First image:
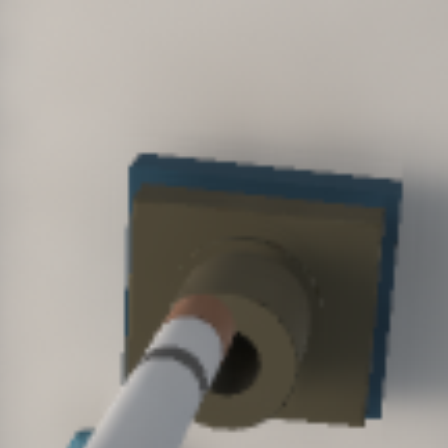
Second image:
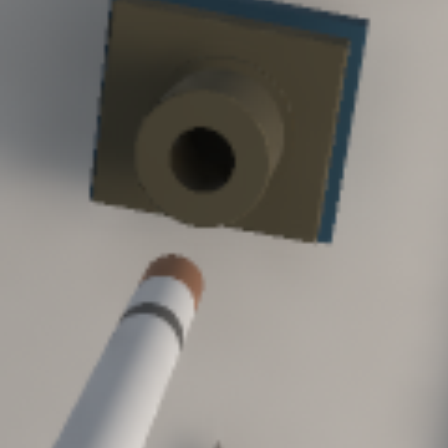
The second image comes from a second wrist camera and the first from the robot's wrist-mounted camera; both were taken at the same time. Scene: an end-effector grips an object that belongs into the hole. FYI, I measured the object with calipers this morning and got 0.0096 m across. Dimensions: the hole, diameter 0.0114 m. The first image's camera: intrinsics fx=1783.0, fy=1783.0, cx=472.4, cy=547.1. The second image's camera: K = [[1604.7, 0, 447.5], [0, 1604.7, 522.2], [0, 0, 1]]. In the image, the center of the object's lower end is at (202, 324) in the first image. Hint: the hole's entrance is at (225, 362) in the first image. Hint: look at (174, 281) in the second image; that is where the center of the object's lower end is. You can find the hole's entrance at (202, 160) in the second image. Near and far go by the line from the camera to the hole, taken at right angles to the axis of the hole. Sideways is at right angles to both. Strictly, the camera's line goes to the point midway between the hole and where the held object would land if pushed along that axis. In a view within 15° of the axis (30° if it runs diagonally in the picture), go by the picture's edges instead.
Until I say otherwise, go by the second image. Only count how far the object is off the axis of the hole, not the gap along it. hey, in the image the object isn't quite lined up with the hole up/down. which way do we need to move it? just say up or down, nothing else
up
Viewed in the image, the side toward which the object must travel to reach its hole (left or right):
Right
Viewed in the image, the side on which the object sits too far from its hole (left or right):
Left
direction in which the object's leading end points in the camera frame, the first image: [0.01, -0.38, 0.92]
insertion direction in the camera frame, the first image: [-0.01, -0.39, 0.92]
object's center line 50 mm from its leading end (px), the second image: (128, 383)
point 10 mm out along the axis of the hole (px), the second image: (194, 171)
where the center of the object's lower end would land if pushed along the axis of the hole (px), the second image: (196, 242)
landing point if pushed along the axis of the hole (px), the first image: (224, 276)
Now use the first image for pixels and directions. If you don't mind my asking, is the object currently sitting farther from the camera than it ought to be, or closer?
closer
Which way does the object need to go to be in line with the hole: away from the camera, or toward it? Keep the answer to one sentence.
It needs to go away from the camera.
